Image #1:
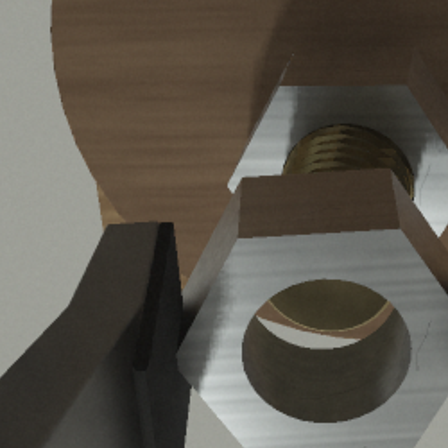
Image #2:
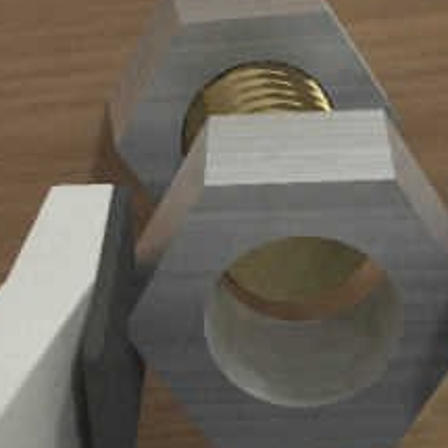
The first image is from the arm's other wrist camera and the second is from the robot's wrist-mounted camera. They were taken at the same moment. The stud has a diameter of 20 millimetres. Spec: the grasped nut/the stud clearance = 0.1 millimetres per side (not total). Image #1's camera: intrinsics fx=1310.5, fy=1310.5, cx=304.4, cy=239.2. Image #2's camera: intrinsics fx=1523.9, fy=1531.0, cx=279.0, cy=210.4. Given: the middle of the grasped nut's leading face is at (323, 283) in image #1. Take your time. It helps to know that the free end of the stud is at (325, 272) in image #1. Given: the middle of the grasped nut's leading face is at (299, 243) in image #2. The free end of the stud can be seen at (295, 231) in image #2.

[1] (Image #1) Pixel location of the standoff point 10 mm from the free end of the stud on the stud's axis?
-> (316, 311)
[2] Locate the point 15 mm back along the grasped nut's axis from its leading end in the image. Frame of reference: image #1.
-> (326, 344)
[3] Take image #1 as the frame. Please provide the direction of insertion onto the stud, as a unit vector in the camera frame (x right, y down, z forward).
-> [0.14, -0.47, 0.87]
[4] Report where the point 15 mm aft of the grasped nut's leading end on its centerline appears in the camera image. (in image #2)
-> (303, 313)
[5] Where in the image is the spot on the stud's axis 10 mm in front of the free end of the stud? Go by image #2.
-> (311, 274)
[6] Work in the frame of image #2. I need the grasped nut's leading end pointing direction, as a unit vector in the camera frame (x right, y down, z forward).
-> [-0.01, -0.46, 0.89]
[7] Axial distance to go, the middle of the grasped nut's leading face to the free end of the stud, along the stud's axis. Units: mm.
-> 3 mm
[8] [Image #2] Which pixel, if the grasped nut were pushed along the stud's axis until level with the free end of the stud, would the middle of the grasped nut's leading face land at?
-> (295, 231)
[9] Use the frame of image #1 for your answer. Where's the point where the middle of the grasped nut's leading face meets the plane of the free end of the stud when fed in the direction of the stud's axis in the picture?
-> (325, 272)
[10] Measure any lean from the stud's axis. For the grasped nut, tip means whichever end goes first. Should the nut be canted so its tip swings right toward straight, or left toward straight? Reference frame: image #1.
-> Right
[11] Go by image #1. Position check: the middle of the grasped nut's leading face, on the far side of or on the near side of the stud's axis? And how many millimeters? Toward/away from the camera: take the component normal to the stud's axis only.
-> 0 mm
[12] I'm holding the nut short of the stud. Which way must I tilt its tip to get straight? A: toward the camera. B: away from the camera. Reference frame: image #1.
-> A
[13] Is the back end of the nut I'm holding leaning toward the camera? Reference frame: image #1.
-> Yes.
